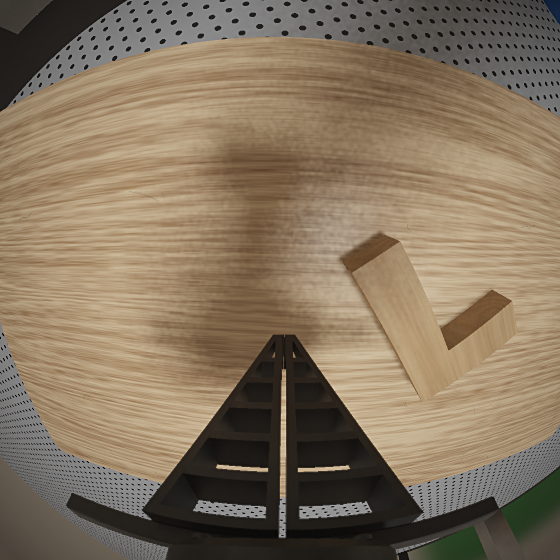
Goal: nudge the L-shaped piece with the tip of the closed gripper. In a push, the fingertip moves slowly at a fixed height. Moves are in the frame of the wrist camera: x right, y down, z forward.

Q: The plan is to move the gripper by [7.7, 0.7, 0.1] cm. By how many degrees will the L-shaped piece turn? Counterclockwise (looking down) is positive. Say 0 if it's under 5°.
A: 0

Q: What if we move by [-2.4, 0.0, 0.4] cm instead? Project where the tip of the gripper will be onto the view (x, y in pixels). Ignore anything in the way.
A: [240, 336]

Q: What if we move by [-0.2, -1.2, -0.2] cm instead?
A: [279, 316]

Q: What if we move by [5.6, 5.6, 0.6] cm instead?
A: [374, 421]

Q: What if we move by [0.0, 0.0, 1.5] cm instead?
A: [283, 333]

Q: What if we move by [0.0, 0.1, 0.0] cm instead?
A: [284, 340]

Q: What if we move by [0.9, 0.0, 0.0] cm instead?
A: [301, 338]
